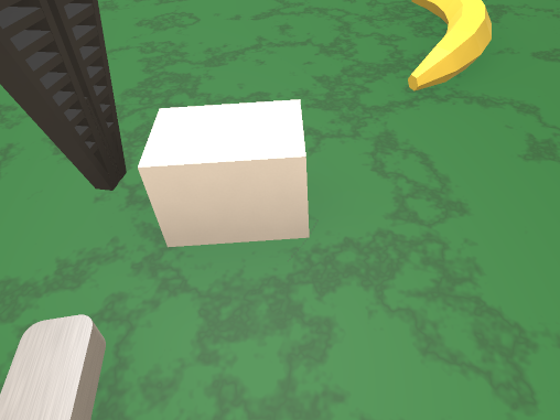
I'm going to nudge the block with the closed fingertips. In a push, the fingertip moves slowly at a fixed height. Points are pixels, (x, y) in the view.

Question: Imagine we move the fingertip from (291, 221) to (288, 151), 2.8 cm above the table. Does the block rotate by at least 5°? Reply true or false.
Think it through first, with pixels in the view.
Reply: In the view, it goes mostly up.
The center of mass is at (234, 172). Projected to the push's height, it's at (231, 157).
The push's line passes right of the center of mass.
Pushing up, right of the center of mass, turns it counterclockwise.
Answer: true
